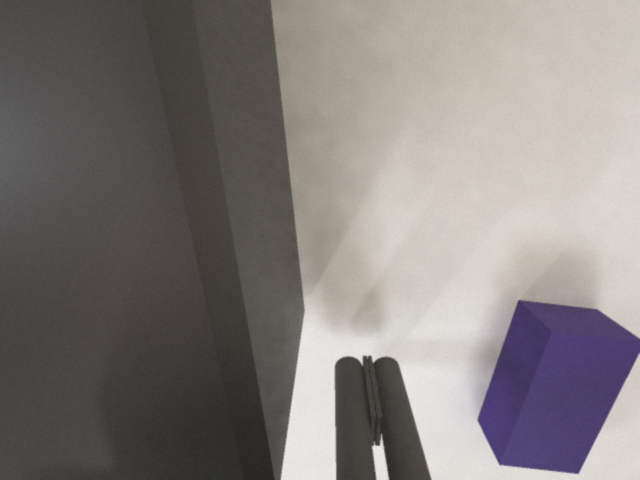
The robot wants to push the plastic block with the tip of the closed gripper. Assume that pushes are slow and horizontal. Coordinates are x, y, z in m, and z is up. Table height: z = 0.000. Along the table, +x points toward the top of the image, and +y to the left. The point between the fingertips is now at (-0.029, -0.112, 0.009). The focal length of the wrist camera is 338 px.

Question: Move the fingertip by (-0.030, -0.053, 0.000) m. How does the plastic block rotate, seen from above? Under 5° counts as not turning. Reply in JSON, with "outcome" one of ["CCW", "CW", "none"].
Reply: {"outcome": "CCW"}

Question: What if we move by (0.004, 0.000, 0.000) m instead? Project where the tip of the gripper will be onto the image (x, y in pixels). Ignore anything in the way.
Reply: (367, 356)

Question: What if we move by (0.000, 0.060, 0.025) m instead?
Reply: (104, 440)

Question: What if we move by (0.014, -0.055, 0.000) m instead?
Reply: (575, 328)
